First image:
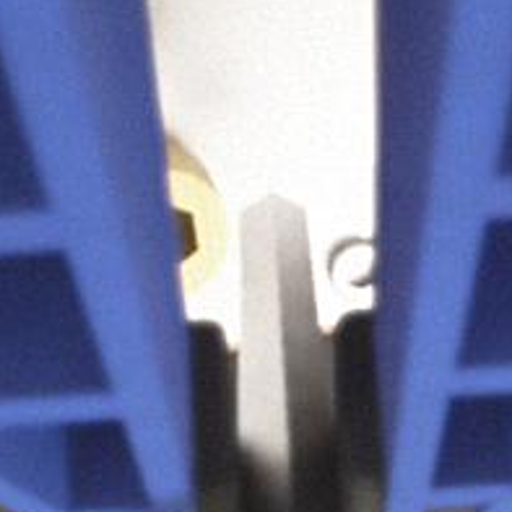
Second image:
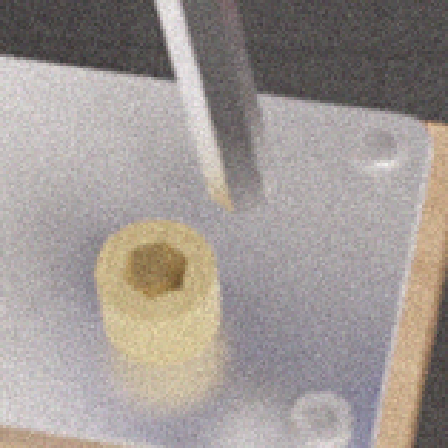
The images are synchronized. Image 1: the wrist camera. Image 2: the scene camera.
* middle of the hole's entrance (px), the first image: [163, 237]
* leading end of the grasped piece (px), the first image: [274, 227]
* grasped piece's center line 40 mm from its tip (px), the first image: [286, 437]
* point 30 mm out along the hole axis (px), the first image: [202, 373]
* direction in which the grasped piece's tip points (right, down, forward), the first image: [0.00, -0.54, 0.84]
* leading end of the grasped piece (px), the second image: [244, 190]
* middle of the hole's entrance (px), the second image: [155, 269]
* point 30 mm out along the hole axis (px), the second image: [135, 90]
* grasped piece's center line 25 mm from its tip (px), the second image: [200, 19]
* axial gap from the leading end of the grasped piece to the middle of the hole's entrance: 12 mm
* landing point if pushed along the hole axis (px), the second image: [247, 255]
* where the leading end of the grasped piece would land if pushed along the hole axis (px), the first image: [253, 184]
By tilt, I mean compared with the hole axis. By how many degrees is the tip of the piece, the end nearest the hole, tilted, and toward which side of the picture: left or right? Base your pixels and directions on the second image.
7° to the right
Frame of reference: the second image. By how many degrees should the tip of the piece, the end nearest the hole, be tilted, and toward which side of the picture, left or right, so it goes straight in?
7° to the left
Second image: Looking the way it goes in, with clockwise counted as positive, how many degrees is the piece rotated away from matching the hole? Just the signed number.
+4
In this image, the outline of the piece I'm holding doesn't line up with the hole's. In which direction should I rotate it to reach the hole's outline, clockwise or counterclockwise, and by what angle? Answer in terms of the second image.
Counterclockwise, 4°.
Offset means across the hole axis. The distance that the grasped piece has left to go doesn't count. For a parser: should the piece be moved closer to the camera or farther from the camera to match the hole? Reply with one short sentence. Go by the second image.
It should be moved closer to the camera.
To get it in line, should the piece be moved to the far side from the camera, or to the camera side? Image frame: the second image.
To the camera side, 1 mm.
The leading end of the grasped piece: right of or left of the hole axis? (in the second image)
right
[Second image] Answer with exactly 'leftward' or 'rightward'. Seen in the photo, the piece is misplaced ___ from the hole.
rightward
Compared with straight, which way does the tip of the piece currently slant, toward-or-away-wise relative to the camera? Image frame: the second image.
Toward the camera
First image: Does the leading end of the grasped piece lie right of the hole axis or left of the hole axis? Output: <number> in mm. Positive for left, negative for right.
-9
